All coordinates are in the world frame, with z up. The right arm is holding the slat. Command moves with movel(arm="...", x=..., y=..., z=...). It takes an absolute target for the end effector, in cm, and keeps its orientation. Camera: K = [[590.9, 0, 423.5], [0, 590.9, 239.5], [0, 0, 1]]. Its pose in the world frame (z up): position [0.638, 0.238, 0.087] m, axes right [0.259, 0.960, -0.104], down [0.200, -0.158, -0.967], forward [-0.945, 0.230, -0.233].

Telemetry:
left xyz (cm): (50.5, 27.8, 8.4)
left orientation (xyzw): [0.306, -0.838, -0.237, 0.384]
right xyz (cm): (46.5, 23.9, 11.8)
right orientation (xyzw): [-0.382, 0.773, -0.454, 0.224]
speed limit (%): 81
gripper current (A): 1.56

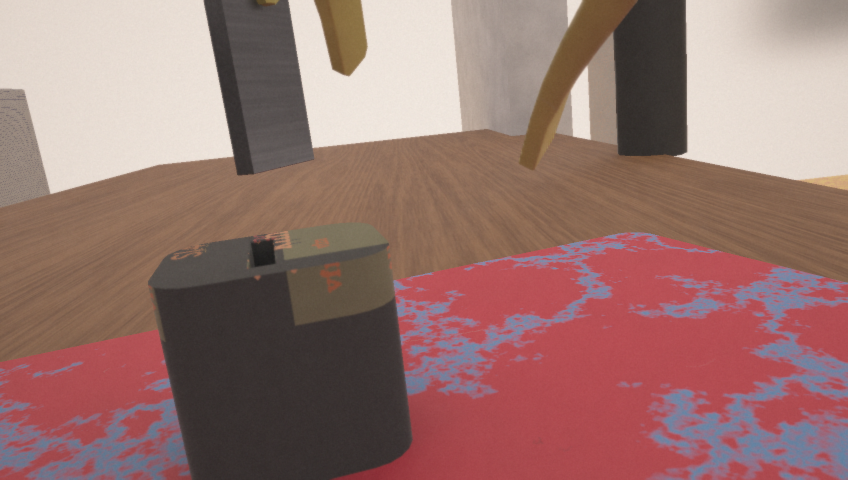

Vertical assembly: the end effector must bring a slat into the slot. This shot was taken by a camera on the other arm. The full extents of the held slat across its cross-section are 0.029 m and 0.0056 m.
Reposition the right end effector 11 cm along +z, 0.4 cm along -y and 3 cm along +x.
movel(arm="right", x=49.5, y=23.5, z=22.8)

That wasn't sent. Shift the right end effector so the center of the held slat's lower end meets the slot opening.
movel(arm="right", x=48.7, y=23.1, z=9.9)
